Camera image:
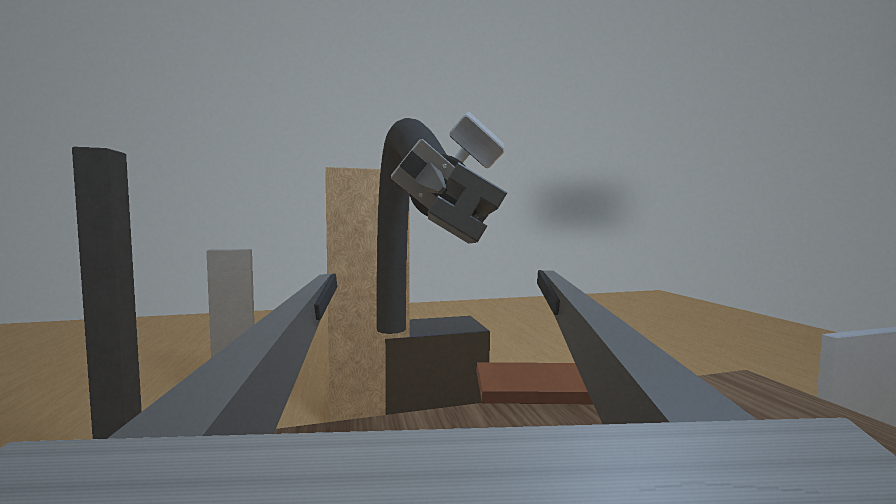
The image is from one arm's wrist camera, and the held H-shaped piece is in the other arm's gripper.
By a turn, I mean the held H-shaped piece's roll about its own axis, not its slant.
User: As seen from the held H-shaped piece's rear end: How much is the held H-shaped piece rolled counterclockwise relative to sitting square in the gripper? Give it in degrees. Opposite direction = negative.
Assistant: -7

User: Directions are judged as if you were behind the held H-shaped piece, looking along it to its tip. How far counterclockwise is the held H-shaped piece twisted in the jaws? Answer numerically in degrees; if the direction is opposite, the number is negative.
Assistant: -7

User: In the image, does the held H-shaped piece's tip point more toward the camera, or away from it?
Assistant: toward

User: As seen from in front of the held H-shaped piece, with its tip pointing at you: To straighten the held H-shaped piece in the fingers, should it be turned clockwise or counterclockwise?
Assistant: clockwise
